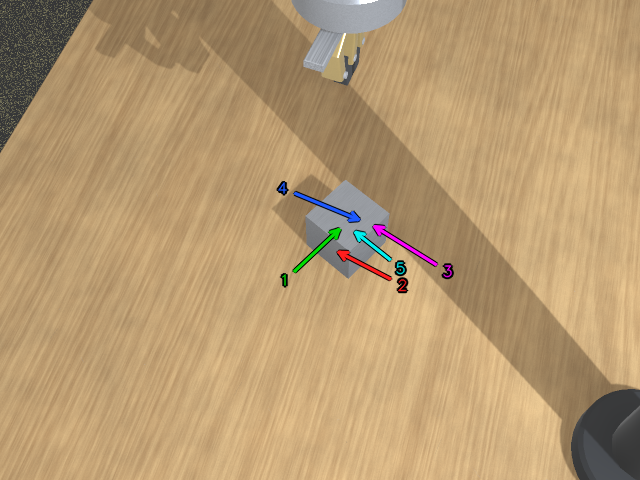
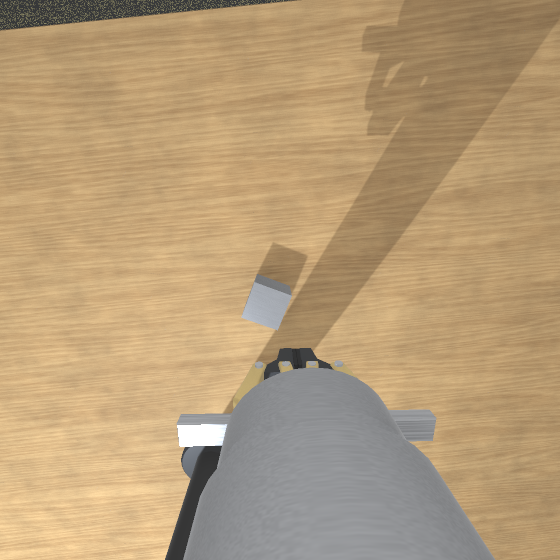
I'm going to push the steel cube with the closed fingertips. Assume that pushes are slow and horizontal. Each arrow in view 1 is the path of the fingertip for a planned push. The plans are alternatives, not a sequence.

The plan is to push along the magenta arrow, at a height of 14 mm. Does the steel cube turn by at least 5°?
Yes

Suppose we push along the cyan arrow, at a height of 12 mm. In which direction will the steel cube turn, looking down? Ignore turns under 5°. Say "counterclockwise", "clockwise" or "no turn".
counterclockwise
